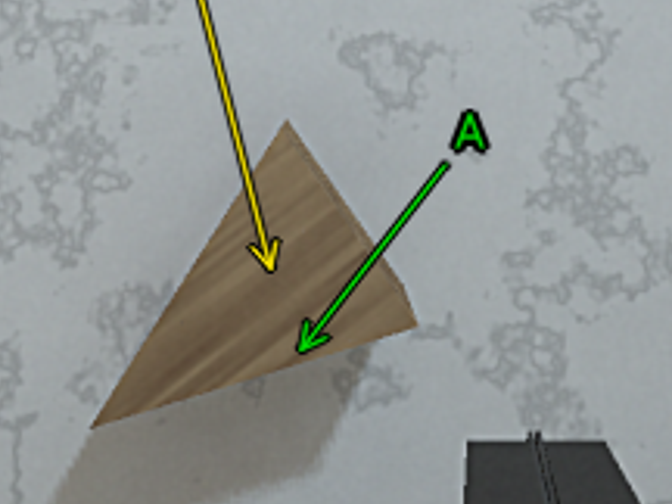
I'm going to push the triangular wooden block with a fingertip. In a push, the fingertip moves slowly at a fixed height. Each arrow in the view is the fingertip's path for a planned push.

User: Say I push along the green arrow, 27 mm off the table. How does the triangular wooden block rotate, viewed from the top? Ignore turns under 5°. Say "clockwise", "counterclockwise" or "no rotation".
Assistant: clockwise
